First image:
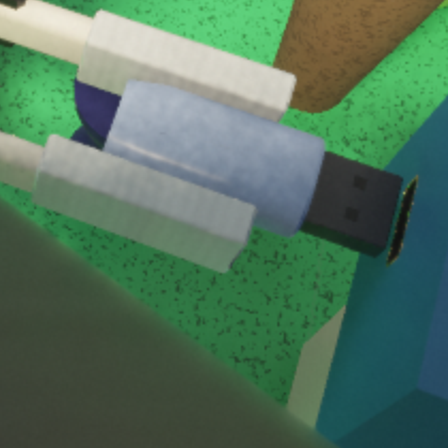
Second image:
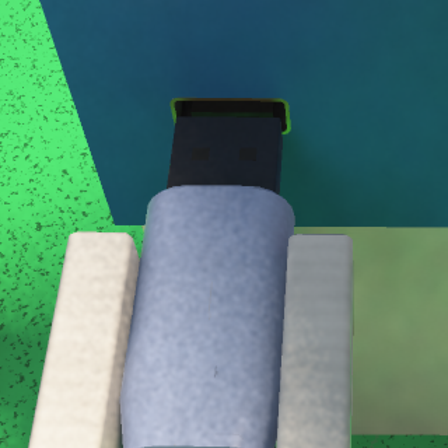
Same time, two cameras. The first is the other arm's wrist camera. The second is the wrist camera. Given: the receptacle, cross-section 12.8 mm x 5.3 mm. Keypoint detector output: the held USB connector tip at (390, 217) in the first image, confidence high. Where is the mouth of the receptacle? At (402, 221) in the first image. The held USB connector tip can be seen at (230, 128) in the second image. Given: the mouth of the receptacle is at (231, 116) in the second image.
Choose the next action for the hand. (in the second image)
It's lined up and straight, so guide it straight in.

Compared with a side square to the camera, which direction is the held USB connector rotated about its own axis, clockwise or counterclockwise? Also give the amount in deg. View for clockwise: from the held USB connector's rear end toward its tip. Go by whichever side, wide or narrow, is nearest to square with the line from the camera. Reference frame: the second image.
counterclockwise, 10 degrees
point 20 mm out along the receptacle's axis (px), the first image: (267, 174)
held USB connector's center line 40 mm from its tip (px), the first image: (126, 124)
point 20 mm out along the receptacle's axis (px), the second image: (217, 257)
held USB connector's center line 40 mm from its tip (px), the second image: (198, 445)
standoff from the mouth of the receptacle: 2 mm
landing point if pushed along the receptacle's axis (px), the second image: (231, 117)
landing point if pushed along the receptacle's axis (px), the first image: (401, 222)

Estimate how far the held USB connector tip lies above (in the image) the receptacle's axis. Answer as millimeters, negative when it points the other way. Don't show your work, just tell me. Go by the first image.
0
